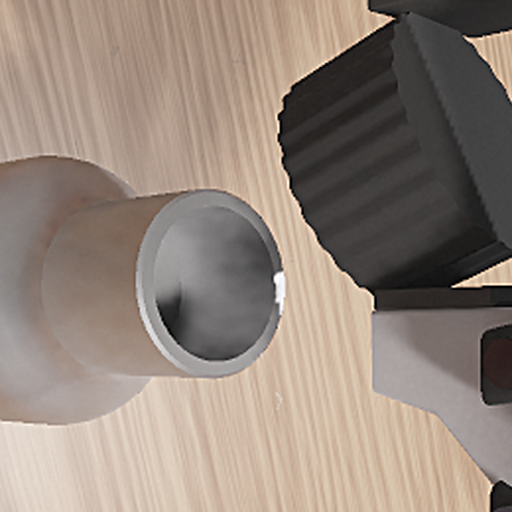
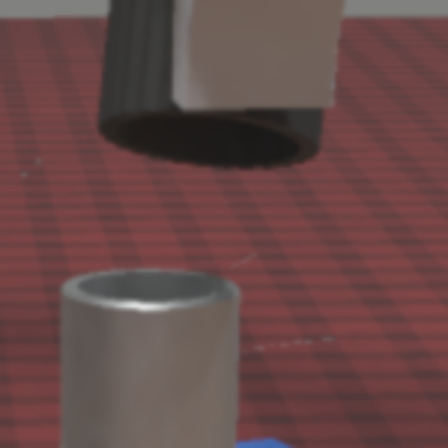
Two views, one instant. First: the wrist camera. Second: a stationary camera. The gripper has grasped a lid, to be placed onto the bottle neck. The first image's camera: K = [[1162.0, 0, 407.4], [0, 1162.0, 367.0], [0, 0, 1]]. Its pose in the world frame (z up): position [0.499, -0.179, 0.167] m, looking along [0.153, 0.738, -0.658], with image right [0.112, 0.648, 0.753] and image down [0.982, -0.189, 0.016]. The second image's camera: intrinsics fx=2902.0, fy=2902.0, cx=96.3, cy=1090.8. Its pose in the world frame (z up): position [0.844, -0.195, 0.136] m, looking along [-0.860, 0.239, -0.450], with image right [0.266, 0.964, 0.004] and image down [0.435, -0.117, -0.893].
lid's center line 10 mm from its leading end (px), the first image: (437, 150)
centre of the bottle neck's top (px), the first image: (217, 283)
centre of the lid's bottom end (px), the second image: (208, 140)
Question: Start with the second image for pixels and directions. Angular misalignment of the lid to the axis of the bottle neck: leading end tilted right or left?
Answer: left
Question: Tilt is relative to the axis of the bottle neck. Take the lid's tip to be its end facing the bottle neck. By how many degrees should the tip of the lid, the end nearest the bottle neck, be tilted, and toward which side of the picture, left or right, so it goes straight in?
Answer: 5° to the right
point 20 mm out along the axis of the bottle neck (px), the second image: (152, 110)
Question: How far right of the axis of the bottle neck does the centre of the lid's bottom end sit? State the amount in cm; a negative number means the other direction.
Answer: 0.66
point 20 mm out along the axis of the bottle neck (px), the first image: (345, 277)
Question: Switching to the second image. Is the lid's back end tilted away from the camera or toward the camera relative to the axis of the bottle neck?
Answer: away
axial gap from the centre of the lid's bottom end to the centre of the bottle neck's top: 1.51 cm
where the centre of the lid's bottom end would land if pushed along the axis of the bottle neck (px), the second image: (205, 269)
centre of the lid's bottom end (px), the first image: (363, 191)
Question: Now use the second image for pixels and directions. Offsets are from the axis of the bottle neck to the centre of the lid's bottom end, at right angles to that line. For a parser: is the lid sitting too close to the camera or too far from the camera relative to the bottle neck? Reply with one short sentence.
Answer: It is too far from the camera.
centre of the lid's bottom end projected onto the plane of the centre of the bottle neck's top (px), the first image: (269, 202)
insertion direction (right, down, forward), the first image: [-0.75, -0.02, 0.66]
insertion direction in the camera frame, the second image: [0.00, 0.89, 0.45]
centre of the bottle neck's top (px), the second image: (150, 286)
